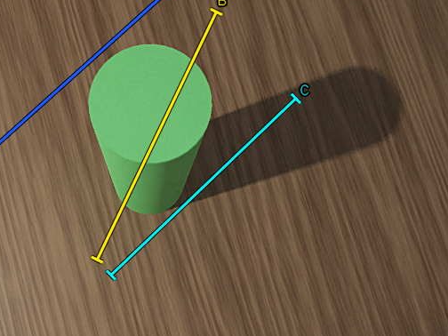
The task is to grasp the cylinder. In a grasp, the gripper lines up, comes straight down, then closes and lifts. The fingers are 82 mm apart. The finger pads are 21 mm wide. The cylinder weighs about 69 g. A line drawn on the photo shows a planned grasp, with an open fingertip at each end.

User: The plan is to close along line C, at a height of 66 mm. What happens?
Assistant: It slips out as the fingers close.
